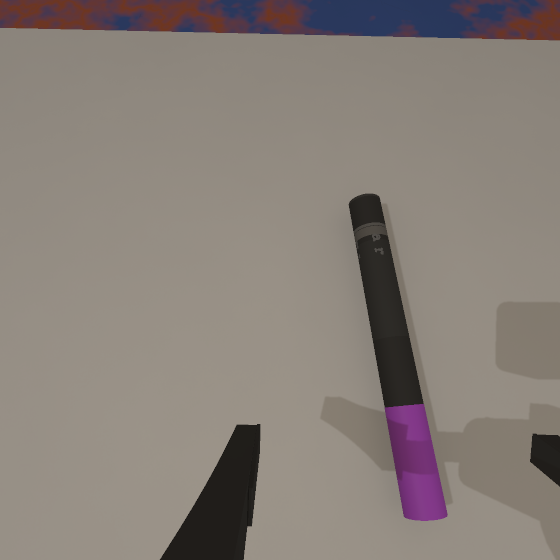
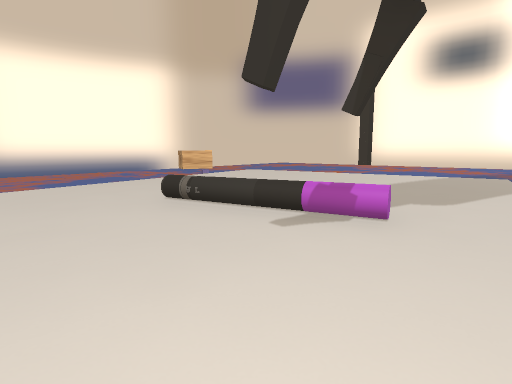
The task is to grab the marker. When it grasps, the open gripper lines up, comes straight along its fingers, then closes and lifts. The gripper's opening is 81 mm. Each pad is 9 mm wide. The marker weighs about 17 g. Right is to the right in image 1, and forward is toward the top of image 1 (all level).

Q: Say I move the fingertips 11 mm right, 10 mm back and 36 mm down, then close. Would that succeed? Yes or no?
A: No

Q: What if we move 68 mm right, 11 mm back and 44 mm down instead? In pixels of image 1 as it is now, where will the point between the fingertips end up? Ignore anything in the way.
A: (534, 467)
